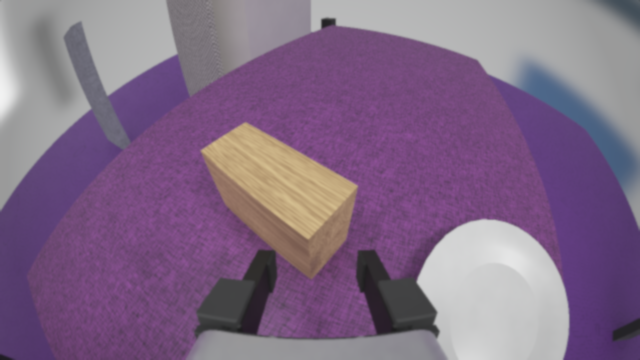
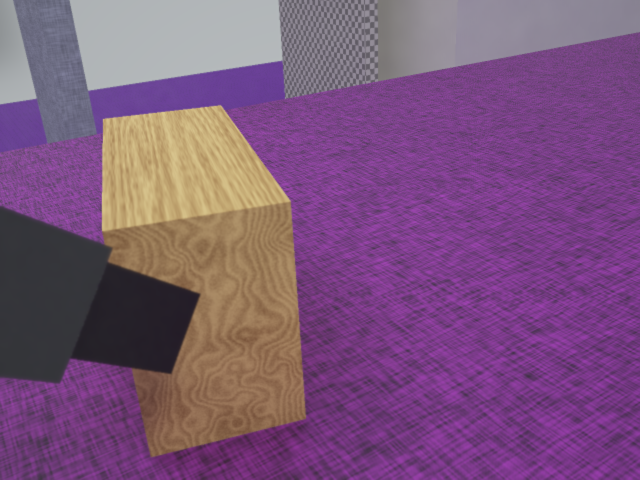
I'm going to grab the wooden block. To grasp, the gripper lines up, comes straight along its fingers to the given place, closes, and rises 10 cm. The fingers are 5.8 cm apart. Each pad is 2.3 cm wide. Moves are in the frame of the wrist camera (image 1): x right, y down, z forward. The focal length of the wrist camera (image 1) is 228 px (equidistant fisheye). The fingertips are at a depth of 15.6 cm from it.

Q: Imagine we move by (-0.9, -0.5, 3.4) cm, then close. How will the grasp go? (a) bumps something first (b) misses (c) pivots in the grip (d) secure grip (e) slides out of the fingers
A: e

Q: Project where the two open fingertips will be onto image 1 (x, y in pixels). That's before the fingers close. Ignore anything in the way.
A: (273, 244) and (340, 244)

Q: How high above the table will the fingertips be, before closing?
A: 5.8 cm
